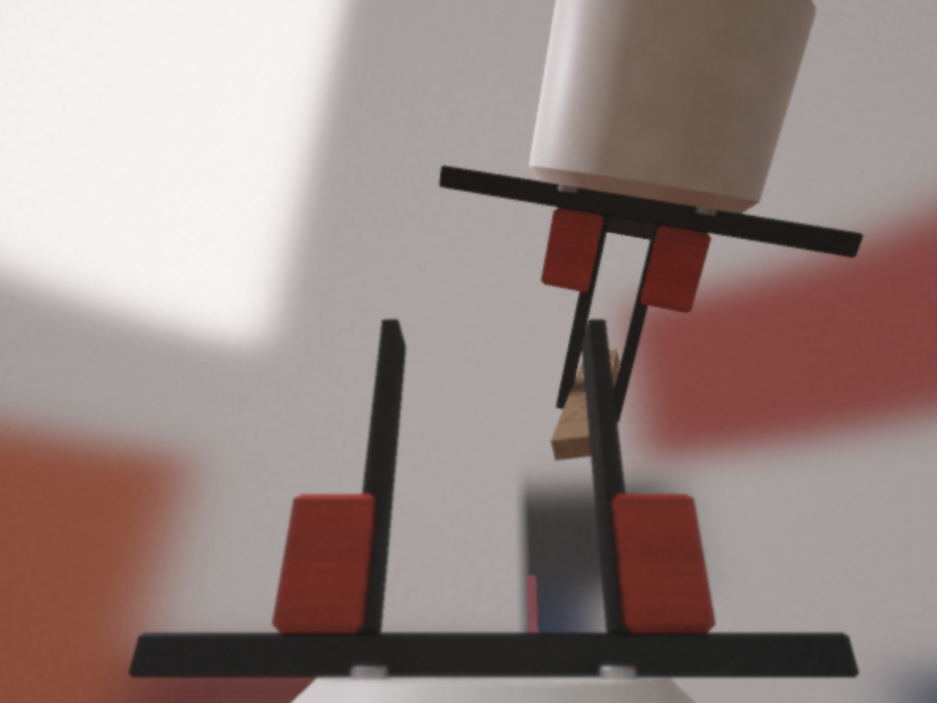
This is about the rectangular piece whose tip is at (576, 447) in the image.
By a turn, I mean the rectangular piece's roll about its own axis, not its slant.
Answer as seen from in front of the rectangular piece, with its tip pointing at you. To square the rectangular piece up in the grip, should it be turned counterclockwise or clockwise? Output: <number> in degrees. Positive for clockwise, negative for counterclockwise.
24
